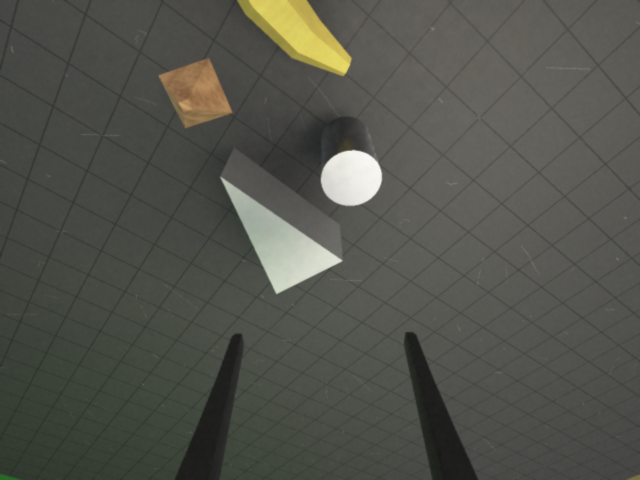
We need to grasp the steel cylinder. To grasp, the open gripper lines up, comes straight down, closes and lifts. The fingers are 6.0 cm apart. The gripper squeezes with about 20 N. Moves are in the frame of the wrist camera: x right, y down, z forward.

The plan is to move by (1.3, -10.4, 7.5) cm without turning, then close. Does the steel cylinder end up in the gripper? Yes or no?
No

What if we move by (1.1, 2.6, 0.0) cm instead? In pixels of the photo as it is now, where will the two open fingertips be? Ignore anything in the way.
(273, 410) and (434, 408)

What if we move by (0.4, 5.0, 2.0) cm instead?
(262, 445) and (405, 443)

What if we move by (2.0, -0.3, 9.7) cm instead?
(306, 294) and (403, 293)

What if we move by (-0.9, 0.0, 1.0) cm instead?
(225, 333) and (376, 331)

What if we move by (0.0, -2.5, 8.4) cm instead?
(271, 260) and (373, 259)

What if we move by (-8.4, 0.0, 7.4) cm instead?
(119, 305) and (226, 304)

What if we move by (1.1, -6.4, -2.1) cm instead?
(264, 154) and (453, 152)

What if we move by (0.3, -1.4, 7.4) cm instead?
(275, 280) and (381, 279)
